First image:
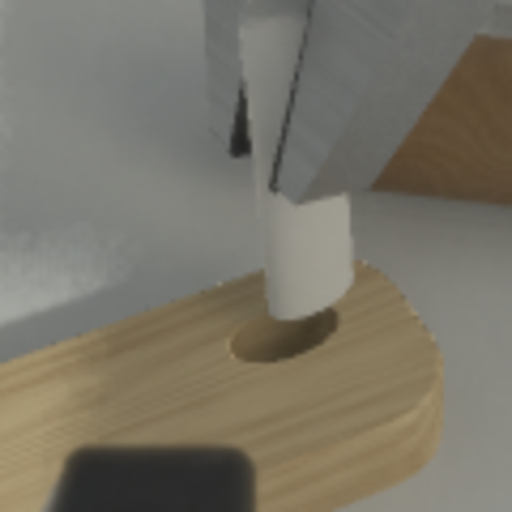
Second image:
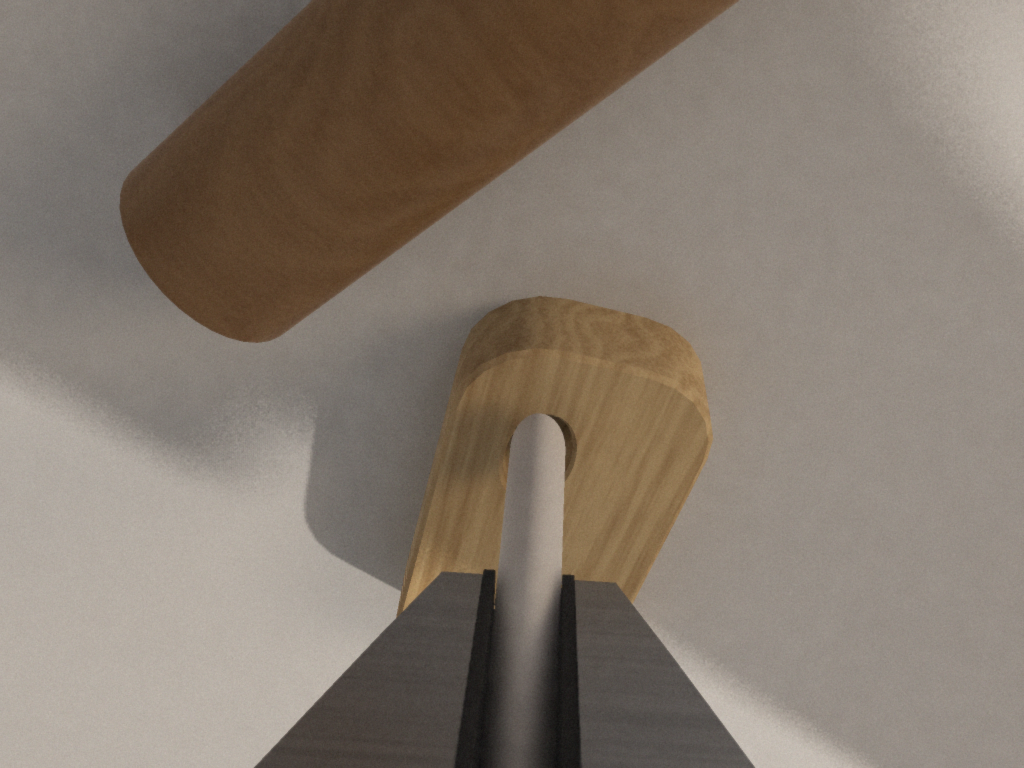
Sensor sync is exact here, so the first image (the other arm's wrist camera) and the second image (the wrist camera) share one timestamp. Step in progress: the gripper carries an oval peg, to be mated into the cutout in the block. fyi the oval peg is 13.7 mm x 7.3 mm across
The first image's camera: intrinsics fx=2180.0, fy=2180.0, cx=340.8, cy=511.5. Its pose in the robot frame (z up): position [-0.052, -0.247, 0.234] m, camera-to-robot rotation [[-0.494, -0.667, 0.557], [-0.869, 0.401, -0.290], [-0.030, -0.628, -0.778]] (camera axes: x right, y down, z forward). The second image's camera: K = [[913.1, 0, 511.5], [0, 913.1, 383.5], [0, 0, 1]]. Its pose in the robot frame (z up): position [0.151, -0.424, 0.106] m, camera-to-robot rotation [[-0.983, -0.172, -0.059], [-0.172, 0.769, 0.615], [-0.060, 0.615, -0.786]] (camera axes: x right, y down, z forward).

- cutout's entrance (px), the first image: [283, 331]
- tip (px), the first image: [311, 297]
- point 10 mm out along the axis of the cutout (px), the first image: [279, 281]
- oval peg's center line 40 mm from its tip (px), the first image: [292, 73]
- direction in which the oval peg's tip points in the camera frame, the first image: [0.05, 0.62, 0.78]
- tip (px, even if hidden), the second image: [537, 447]
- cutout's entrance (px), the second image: [537, 459]
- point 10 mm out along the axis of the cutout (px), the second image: [534, 511]
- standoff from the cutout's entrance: 3.4 mm
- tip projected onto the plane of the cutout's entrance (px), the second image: [538, 430]
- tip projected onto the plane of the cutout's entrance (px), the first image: [312, 314]
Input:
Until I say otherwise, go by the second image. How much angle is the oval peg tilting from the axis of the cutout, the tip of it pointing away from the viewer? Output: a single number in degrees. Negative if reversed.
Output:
-1
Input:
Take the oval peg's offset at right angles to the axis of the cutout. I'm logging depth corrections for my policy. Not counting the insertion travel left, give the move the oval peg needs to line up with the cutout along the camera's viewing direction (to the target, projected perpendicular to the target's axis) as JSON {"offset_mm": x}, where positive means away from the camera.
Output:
{"offset_mm": 5.2}
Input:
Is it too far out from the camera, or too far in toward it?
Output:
Too far in toward the camera, 5.2 mm.
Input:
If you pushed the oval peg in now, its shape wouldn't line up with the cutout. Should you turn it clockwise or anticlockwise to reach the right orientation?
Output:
Turn it clockwise.
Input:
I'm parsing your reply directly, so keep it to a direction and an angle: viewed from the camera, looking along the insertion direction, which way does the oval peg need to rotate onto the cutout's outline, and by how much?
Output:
clockwise 12°
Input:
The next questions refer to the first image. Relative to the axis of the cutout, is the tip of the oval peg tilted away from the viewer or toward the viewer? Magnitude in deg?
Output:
0 degrees
